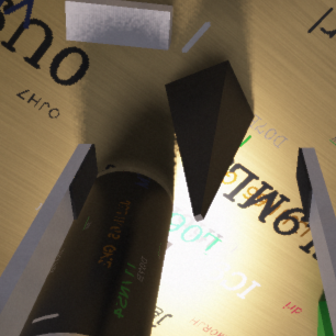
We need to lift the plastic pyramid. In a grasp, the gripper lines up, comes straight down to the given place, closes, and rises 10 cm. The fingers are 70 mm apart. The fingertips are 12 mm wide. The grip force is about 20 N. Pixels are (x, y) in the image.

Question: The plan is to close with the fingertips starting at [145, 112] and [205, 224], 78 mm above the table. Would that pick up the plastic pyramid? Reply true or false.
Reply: true
